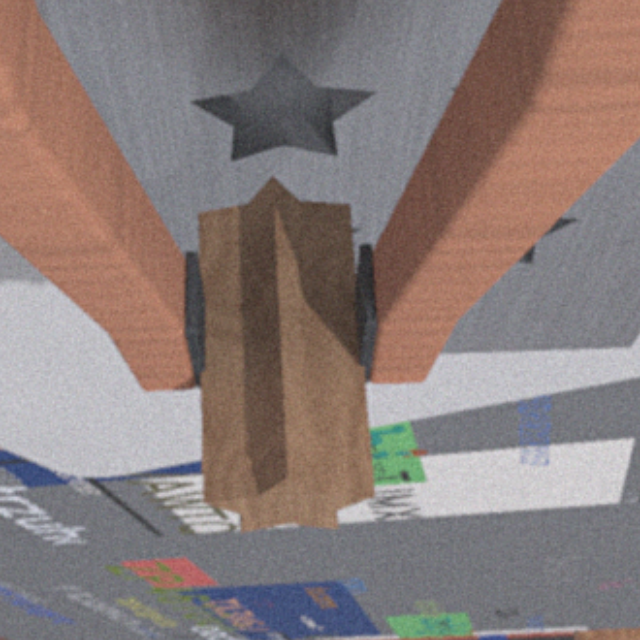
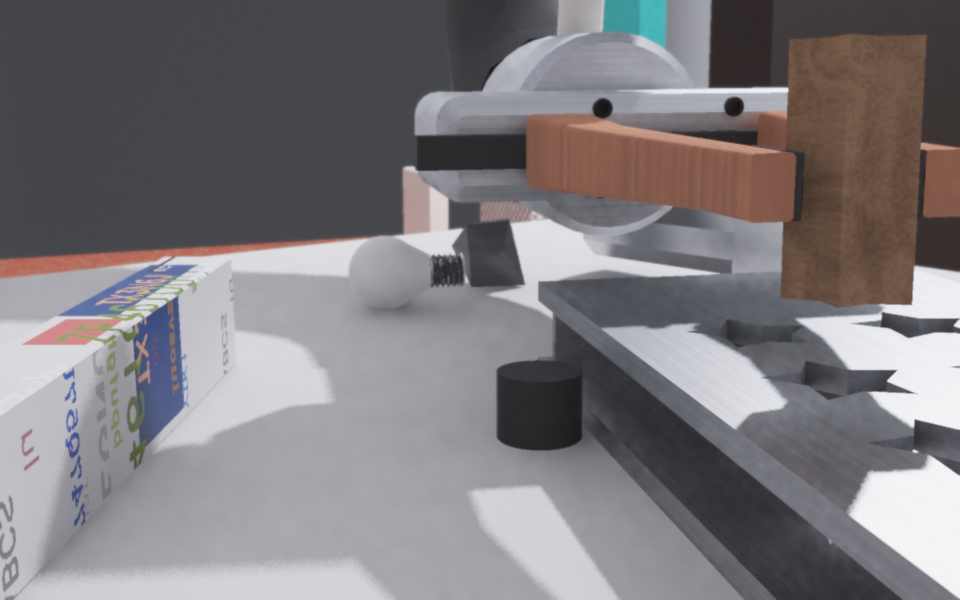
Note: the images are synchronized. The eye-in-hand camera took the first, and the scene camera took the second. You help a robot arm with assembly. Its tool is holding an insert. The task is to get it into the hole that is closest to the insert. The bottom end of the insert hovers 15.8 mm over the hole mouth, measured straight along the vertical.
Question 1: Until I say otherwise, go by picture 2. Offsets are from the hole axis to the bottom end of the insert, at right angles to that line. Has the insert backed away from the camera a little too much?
No

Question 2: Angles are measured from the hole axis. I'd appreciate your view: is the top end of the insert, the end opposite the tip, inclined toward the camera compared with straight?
No

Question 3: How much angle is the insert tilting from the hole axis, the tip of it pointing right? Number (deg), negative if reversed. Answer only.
0.6

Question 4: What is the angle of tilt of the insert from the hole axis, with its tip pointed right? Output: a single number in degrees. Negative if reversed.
0.6
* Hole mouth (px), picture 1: (283,115)
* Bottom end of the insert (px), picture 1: (274,222)
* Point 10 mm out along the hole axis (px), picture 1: (285,172)
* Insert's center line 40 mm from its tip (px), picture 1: (287,476)
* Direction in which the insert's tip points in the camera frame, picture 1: [-0.01, -0.90, 0.43]
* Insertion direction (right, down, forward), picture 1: [0.00, -0.93, 0.38]
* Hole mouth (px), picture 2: (841,379)
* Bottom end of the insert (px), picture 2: (848,299)
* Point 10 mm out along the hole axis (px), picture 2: (844,325)
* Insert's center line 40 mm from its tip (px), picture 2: (858,65)
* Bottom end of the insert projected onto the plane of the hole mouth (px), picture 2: (843,386)
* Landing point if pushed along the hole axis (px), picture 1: (271,132)

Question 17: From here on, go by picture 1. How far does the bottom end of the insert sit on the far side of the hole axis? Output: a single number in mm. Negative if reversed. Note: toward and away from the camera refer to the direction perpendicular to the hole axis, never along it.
4

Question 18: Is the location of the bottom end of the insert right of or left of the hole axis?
Left
